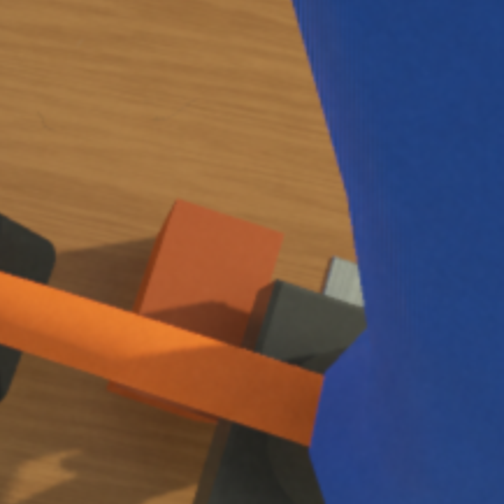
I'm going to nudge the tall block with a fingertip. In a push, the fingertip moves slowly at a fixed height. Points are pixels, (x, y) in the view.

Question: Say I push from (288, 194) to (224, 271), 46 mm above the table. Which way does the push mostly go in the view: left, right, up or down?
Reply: down

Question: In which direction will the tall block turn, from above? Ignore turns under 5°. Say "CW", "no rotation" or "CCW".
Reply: no rotation
